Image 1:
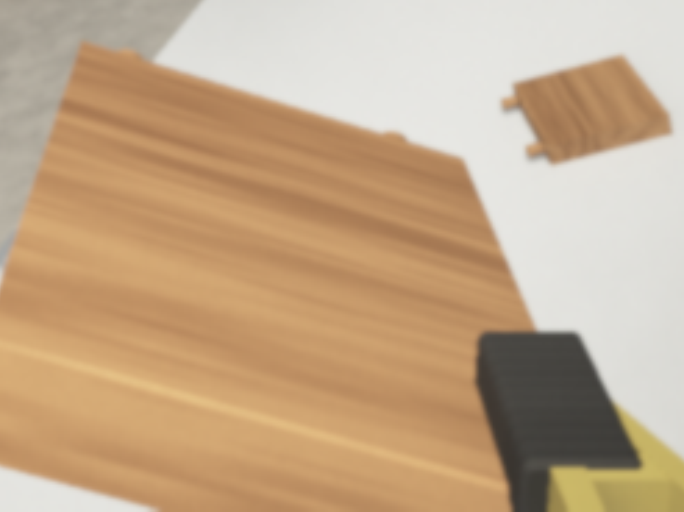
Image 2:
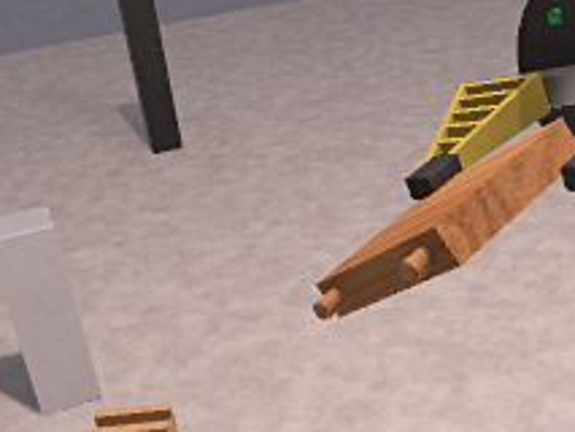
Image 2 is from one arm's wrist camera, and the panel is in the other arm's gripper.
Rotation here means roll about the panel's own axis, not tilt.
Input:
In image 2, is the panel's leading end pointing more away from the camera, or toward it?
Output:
toward

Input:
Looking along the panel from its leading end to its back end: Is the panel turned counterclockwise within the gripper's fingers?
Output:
yes

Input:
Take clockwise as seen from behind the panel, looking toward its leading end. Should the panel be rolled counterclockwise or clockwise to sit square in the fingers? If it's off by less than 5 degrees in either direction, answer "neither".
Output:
counterclockwise
